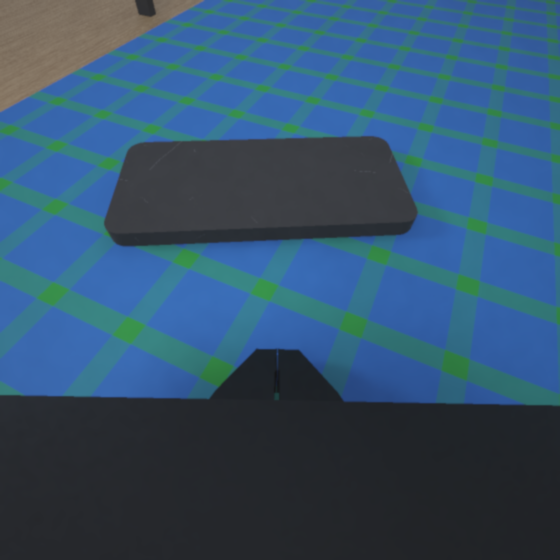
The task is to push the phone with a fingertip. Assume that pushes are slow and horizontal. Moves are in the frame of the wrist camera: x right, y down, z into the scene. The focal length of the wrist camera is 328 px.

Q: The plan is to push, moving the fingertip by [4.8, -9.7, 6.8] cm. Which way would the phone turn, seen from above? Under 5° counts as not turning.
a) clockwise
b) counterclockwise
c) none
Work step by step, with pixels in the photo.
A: The push goes from [277, 358] to [360, 164].
In the photo, it goes mostly up.
The center of mass is at [262, 184].
The push's line passes right of the center of mass.
Pushing up, right of the center of mass, turns it counterclockwise.
Answer: b

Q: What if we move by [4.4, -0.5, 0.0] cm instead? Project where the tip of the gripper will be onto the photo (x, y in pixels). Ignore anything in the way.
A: [394, 346]
